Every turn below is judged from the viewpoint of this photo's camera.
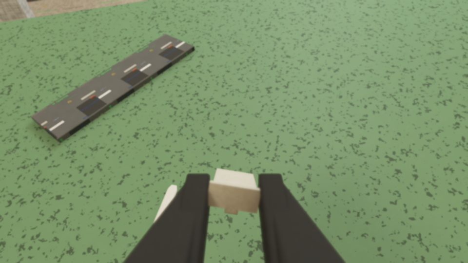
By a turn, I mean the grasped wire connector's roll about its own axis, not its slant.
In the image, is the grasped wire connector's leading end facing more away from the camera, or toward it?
away

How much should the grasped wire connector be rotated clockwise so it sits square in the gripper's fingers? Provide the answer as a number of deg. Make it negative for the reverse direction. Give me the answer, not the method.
-9
